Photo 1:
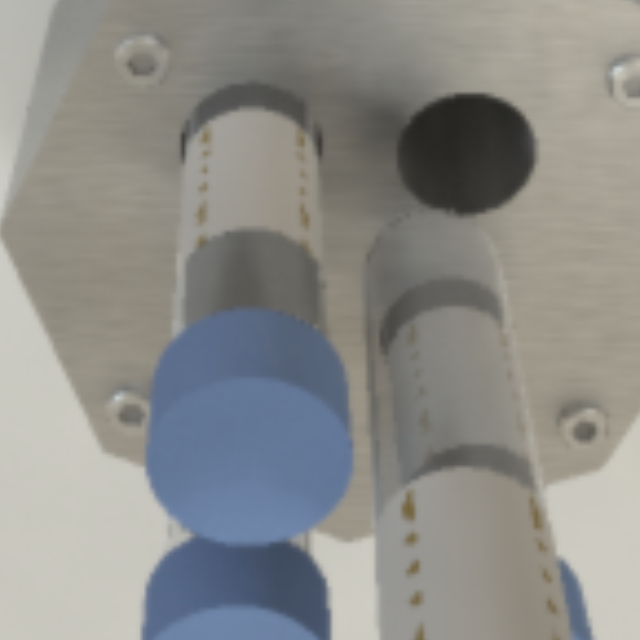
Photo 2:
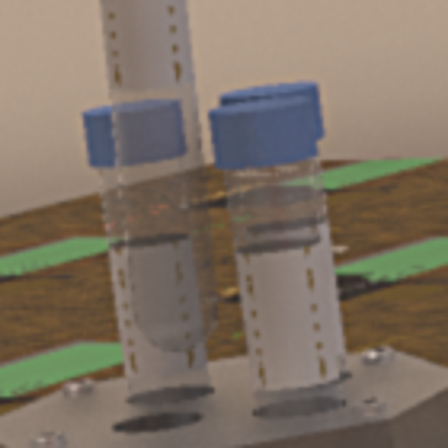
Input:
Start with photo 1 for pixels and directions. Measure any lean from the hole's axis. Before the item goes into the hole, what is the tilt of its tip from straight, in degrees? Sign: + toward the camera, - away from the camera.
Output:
-3°

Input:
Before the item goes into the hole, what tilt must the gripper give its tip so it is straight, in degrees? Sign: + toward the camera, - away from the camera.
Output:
+3°

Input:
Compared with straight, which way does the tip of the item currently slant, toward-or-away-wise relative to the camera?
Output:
Away from the camera

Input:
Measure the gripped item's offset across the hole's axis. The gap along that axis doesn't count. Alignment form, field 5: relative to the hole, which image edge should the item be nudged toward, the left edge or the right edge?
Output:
Right edge

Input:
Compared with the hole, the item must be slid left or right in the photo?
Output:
Right

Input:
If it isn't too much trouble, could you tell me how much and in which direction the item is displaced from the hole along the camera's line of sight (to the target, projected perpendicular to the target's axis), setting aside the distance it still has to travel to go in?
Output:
3.3 mm away from the camera

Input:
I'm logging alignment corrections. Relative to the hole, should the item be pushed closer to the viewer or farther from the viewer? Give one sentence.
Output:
It should be pushed closer to the viewer.
